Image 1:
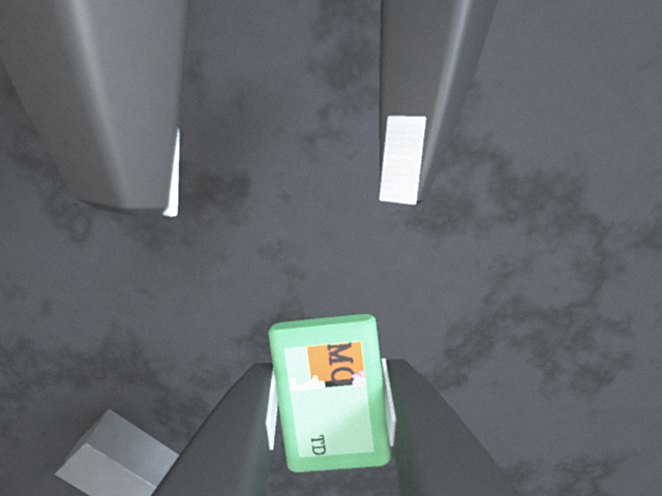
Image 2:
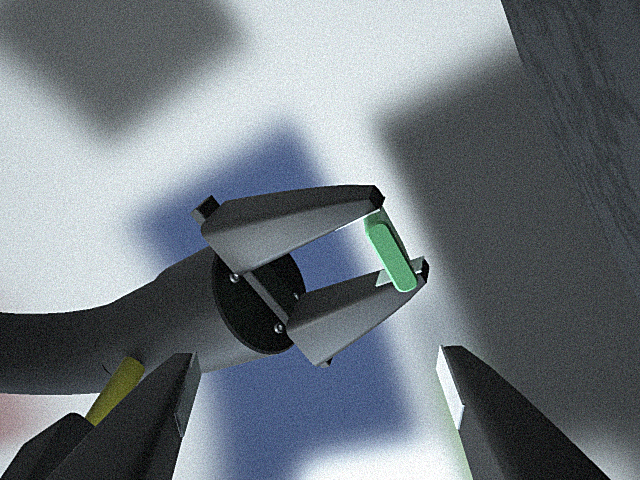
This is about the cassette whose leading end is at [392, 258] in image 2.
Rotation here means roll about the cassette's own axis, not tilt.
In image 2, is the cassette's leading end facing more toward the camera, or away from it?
toward
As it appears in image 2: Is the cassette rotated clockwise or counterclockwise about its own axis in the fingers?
clockwise
